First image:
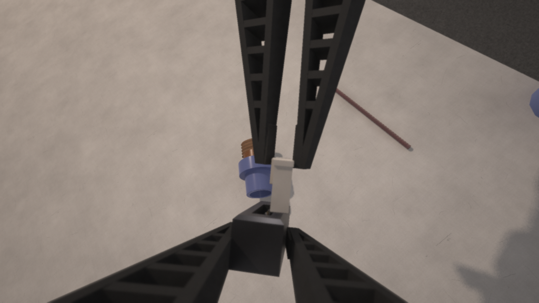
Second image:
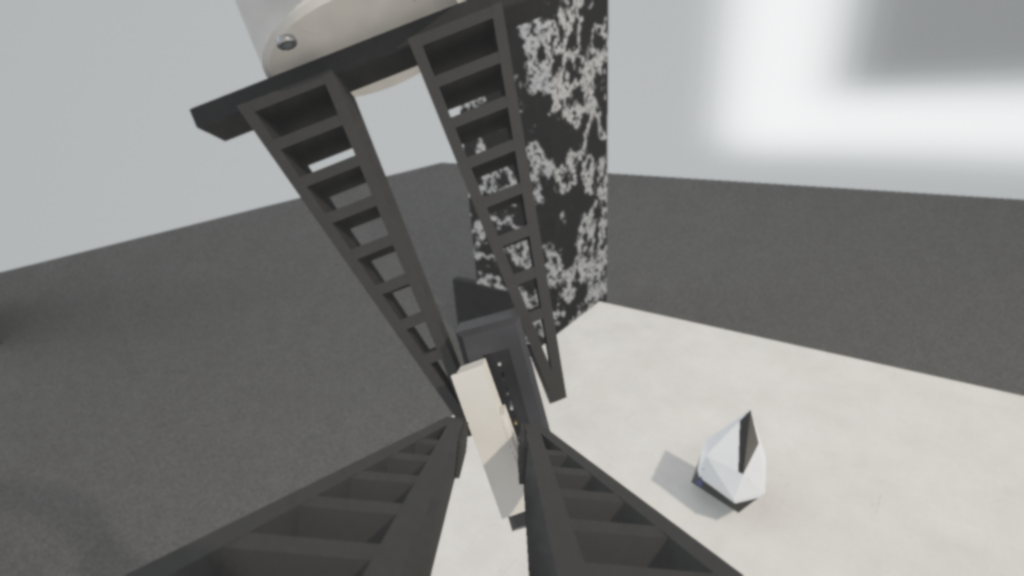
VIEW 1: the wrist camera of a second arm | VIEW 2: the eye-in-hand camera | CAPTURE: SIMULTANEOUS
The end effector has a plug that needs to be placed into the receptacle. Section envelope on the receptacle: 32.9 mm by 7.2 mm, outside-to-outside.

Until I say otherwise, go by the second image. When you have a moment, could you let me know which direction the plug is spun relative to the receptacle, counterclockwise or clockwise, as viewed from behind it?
Counterclockwise
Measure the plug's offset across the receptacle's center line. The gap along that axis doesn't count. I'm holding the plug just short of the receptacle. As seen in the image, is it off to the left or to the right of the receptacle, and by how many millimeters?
To the left, 5 mm
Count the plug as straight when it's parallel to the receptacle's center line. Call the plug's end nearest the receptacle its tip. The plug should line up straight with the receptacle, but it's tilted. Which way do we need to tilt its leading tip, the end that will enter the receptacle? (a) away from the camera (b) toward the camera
b
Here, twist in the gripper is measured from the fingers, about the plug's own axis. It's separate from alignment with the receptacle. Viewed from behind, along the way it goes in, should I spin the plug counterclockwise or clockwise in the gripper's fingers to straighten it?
clockwise
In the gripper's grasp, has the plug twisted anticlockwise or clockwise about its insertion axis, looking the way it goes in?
Anticlockwise
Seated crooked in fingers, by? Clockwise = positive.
-25°
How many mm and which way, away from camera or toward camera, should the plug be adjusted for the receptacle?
1 mm toward the camera.
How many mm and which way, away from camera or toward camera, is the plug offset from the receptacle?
1 mm away from the camera.
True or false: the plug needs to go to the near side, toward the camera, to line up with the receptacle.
True
